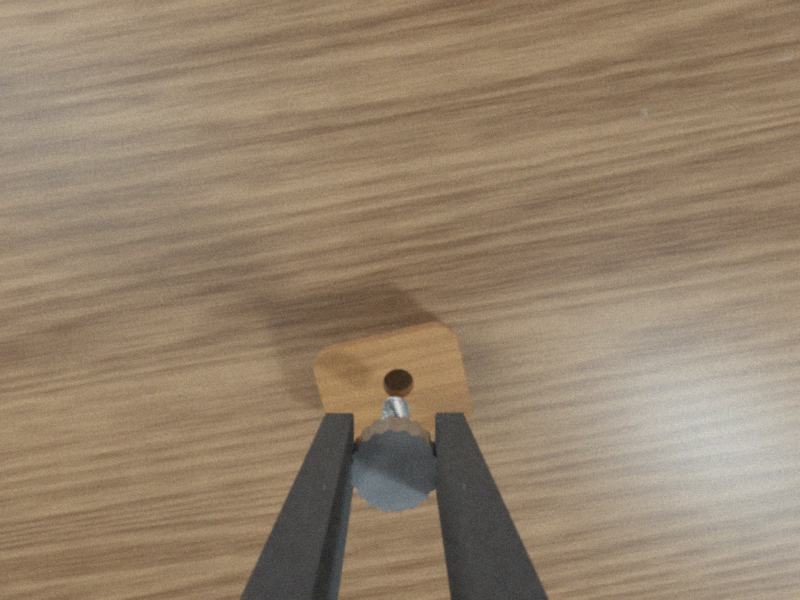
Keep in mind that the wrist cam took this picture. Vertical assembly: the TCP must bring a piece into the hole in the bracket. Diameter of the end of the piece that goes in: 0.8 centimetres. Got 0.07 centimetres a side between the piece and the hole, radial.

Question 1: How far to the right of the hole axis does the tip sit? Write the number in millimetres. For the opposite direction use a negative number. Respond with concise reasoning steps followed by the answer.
Tip at [395, 409], hole at [398, 383]
Gap along the axis ≈ 11.2 mm
Pushed straight in, it lands at [395, 394]
Its miss has a component of 2.9 px to the left
Scale that way ≈ 3.3 px/mm
Offset = 2.9 / 3.3 = 0.9 mm
Final answer: -0.9
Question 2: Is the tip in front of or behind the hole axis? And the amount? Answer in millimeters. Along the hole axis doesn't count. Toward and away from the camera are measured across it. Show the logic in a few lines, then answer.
Tip at [395, 409], hole at [398, 383]
Gap along the axis ≈ 11.2 mm
Pushed straight in, it lands at [395, 394]
Its miss has a component of 10.6 px away from the viewer
Scale that way ≈ 3.14 px/mm
Offset = 10.6 / 3.14 = 3.4 mm
Final answer: behind, 3.4 mm
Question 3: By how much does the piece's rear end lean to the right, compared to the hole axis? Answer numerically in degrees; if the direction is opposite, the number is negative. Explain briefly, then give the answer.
Tip at [395, 409]
30 mm back along its center line: [394, 463]
If it were straight, that would be at [395, 463]
The difference has a component of 1.4 px to the left
At about 4.55 px/mm, that's 1.4 / 4.55 = 0.3 mm
Its rear end leans asin(0.3 / 30) = 1° that way, so its tip points to the right
Final answer: -1
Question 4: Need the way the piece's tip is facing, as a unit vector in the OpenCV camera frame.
[0.00, -0.17, 0.98]
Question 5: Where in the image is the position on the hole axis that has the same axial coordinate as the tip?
[398, 397]
